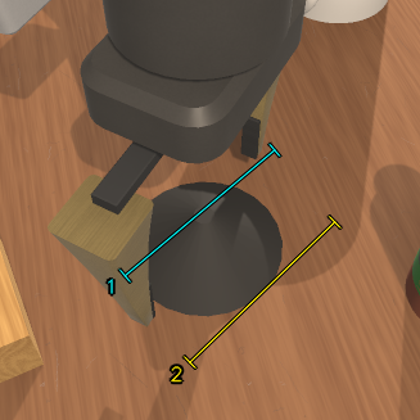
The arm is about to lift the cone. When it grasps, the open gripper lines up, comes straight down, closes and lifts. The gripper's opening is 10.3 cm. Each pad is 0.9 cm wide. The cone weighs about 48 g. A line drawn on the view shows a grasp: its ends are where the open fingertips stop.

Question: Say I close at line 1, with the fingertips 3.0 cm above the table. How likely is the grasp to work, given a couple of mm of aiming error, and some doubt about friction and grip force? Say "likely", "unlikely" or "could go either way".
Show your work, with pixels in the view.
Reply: Open fingertips: [125, 275] and [274, 150]
Way in: clear.
Between the pads: nothing. They close 0.3 cm short of it.
Answer: unlikely
